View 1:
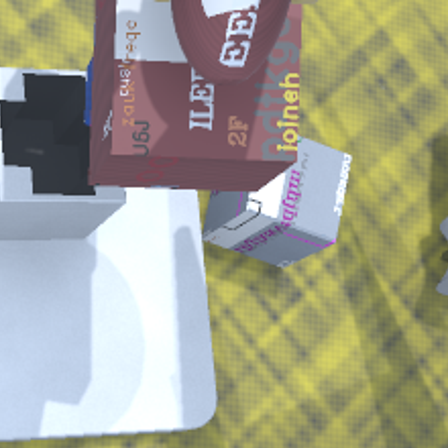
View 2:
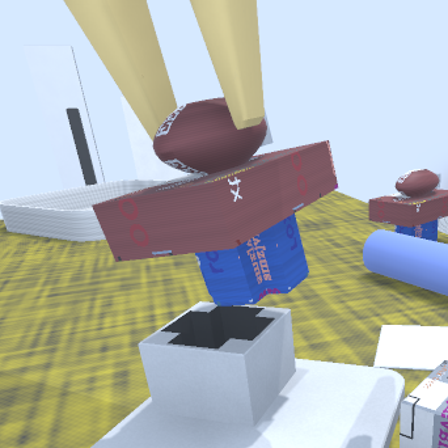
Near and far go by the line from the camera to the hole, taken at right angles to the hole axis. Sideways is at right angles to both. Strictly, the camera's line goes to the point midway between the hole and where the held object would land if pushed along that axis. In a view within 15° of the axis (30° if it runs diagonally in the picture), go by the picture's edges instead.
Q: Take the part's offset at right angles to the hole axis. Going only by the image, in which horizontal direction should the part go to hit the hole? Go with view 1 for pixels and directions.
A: Leftward
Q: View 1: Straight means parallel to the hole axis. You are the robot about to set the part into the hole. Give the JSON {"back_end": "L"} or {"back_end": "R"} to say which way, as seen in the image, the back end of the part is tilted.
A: {"back_end": "L"}
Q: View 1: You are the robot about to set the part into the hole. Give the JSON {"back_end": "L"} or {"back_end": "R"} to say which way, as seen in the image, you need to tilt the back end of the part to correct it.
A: {"back_end": "R"}
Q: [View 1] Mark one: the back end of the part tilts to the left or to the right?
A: left
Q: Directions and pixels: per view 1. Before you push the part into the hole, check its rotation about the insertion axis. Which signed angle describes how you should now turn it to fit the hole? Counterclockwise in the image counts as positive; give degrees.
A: +6°
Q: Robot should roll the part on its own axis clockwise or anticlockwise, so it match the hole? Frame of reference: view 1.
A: anticlockwise
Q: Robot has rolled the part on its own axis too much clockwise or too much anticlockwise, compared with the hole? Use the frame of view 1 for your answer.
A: clockwise
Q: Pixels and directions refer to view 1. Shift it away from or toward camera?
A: Toward
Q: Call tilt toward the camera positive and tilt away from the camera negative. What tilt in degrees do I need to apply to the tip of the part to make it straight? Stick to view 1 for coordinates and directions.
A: +9°
